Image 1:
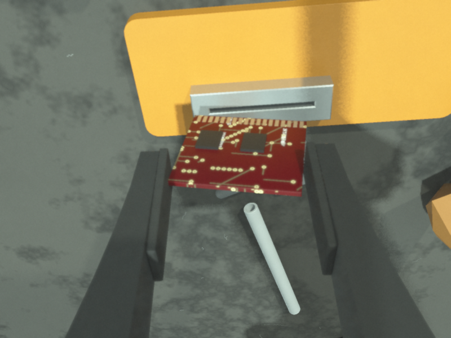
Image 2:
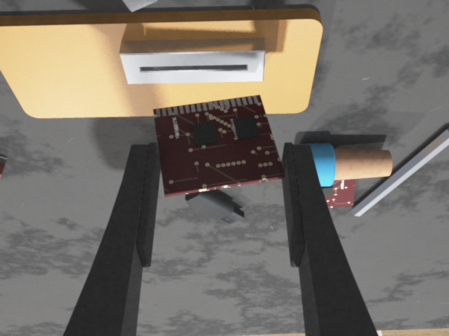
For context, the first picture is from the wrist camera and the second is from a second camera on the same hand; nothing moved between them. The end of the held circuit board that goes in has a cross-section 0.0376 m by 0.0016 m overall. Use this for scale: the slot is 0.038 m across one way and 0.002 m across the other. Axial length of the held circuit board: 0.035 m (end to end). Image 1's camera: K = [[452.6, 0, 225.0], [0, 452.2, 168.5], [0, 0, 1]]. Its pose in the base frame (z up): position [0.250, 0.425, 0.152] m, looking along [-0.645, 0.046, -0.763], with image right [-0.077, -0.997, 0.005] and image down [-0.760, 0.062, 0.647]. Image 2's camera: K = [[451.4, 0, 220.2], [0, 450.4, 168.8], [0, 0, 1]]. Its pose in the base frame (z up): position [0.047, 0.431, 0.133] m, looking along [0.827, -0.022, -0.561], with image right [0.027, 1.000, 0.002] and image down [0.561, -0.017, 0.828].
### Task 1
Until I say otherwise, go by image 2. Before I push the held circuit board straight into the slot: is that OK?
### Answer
No. Swing the held circuit board's back end 10° left, pivoting on its leading end. Shift the held circuit board 5 mm left and 4 mm to the near side. Then slide it straight in.
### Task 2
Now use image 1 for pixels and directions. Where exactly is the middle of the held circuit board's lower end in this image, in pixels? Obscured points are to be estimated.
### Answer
(249, 119)
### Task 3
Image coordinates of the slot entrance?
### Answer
(261, 107)
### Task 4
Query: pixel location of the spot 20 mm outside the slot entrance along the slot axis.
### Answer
(265, 141)
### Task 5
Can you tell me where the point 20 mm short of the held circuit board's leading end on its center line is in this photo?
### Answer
(240, 156)
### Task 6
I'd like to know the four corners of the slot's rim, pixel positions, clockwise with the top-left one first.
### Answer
(209, 109), (314, 101), (314, 106), (209, 113)
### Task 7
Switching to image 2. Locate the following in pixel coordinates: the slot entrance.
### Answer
(193, 68)
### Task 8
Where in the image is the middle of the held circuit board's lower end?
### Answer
(207, 102)
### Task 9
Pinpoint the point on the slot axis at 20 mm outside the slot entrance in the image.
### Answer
(191, 110)
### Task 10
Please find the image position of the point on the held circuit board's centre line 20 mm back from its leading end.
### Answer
(217, 148)
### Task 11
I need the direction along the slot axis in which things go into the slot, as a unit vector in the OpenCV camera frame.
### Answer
[0.00, -0.83, 0.56]
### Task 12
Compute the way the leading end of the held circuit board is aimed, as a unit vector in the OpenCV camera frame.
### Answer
[-0.18, -0.82, 0.54]
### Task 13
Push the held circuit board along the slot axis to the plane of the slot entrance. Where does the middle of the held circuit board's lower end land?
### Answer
(207, 76)
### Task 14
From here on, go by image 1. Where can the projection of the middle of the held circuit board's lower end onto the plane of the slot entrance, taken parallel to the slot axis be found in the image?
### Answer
(248, 99)
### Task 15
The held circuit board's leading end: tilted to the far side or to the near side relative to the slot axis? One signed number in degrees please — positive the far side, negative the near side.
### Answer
+1
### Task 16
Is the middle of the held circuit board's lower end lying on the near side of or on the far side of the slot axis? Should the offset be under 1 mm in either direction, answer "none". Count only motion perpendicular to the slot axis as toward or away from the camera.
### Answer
Near side
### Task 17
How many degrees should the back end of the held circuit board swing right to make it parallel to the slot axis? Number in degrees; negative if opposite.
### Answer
+10
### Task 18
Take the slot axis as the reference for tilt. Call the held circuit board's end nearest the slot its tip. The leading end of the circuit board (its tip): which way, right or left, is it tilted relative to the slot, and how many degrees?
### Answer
Right, 10°
